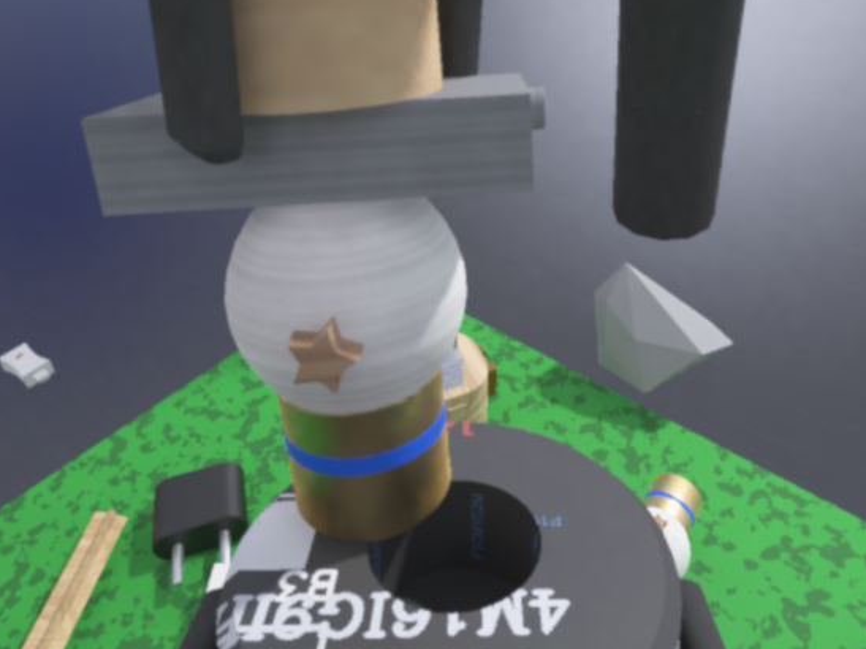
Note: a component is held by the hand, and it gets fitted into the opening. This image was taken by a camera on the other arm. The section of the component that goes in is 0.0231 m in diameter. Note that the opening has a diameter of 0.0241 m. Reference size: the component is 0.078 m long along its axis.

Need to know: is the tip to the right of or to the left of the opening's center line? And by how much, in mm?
11.2 mm left
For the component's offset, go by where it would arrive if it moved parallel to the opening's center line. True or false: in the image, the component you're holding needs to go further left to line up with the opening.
False
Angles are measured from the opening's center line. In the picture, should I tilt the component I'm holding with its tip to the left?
Yes
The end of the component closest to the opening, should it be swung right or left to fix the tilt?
It should be swung left.
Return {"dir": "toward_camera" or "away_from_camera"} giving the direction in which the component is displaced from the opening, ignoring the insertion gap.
{"dir": "away_from_camera"}
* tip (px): [375, 487]
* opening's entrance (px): [455, 539]
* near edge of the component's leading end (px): [373, 541]
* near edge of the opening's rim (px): [463, 612]
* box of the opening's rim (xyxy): [367, 480, 541, 613]
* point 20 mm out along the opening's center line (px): [453, 415]
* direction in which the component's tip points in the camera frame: [0.05, 0.95, 0.31]
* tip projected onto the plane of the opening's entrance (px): [375, 491]
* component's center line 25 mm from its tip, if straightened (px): [366, 340]
